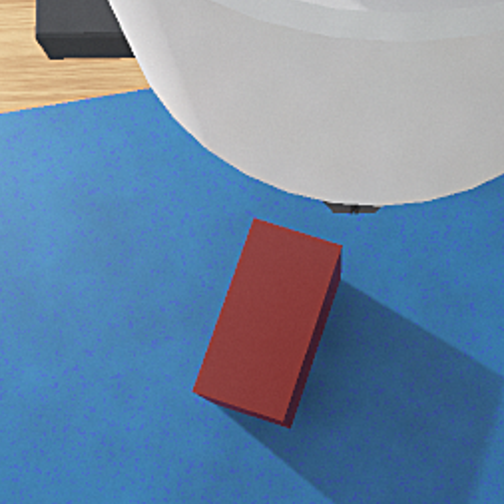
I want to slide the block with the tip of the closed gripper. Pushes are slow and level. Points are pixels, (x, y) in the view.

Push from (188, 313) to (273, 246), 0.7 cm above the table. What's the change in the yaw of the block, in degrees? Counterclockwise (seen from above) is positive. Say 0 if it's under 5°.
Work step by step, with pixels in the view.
In the view, it goes mostly right.
The center of mass is at (273, 330). Projected to the push's height, it's at (276, 337).
The push's line passes above the center of mass.
Pushing right, above the center of mass, turns it clockwise.
Answer: -20
